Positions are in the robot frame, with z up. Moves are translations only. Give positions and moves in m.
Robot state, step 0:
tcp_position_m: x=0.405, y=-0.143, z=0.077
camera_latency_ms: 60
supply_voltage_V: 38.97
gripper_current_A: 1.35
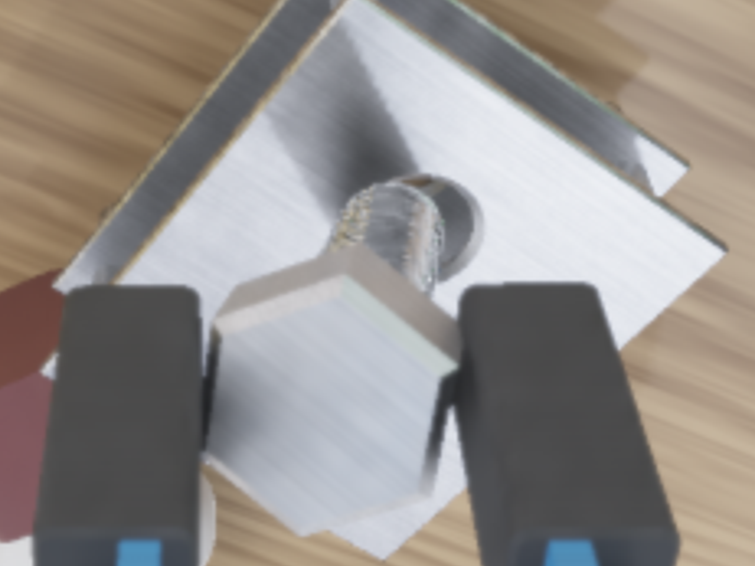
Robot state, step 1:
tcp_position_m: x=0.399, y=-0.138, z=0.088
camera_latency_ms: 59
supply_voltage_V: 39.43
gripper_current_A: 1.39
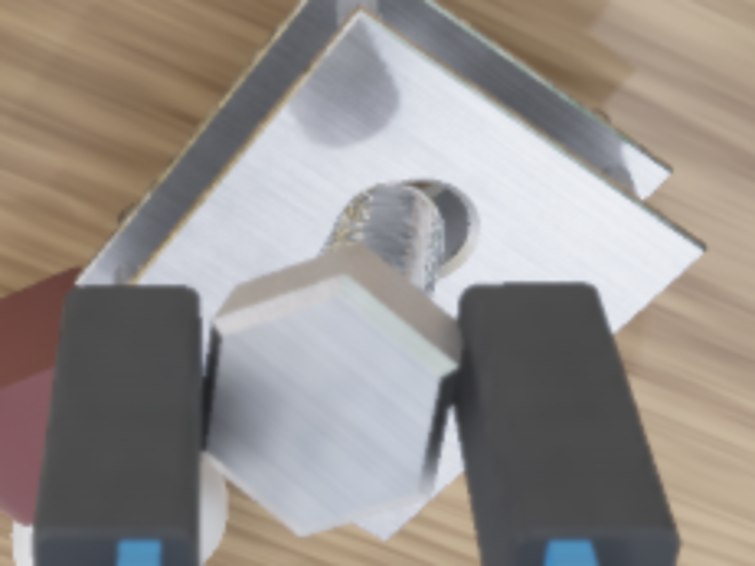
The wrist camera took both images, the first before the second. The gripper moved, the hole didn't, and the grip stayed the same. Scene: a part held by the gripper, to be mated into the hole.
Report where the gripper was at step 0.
x=0.405, y=-0.143, z=0.077
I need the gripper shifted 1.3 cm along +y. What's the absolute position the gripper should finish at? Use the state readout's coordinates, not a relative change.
x=0.399, y=-0.125, z=0.088
